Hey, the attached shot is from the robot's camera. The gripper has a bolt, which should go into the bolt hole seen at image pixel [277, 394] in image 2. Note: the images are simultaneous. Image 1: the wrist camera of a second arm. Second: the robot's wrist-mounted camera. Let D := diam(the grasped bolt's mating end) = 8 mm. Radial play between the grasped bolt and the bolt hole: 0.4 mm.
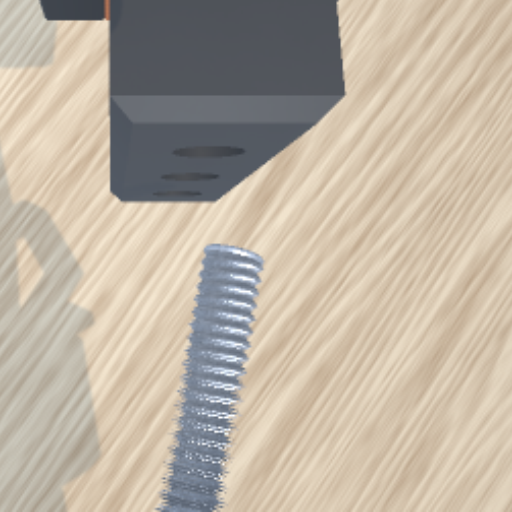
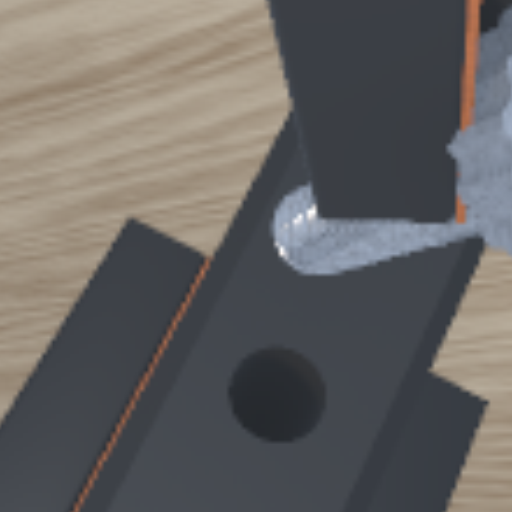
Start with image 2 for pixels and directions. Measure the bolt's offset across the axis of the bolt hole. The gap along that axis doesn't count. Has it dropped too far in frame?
No
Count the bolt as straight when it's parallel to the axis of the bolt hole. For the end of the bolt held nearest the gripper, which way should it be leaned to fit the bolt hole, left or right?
left
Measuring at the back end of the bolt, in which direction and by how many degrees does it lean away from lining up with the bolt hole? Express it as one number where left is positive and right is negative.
-9°
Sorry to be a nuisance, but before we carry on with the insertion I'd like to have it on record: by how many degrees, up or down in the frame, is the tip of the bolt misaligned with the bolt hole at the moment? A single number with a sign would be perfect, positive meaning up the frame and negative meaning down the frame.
+13°
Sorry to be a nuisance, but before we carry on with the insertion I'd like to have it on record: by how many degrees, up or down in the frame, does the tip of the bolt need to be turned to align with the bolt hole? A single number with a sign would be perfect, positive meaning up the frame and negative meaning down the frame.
-13°
